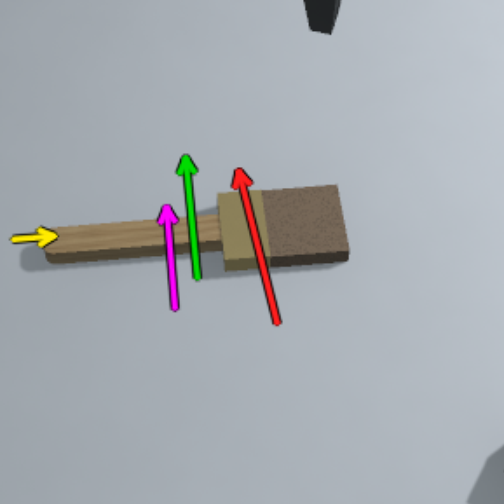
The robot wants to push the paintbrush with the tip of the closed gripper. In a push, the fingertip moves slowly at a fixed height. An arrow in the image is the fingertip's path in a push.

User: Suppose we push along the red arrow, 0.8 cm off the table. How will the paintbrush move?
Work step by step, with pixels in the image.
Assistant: The push goes from [277, 322] to [238, 171].
In the image, it goes mostly up.
The center of mass is at [223, 232].
The push's line passes right of the center of mass.
Pushing up, right of the center of mass, turns it counterclockwise.
Answer: It slides, and turns counterclockwise by about 40° (seen from above).
